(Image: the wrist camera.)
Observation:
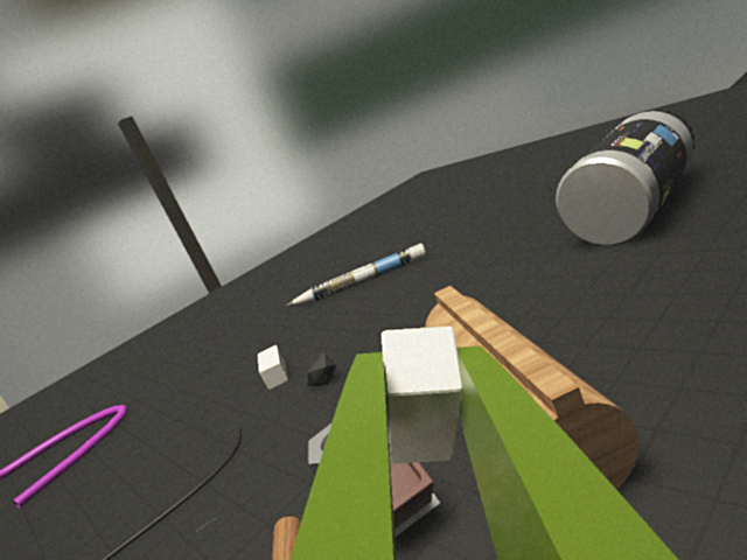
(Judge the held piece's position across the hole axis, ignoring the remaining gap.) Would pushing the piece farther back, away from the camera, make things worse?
No
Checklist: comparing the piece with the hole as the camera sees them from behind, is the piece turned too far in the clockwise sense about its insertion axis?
Yes
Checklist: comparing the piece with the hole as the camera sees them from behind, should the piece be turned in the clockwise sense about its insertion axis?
No
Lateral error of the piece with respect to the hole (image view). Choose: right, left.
Right
